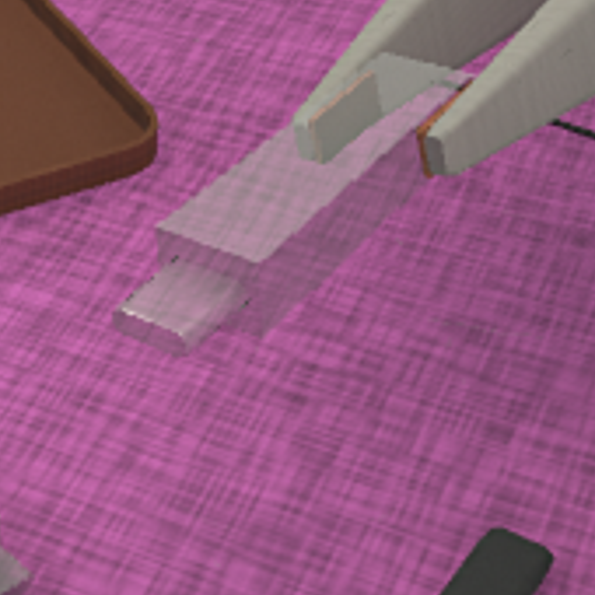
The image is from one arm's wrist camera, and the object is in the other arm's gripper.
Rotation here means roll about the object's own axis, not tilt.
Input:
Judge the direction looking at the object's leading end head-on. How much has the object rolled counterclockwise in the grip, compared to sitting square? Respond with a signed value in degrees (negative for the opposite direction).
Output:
-11

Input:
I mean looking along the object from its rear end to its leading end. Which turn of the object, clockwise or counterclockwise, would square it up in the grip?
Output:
Clockwise
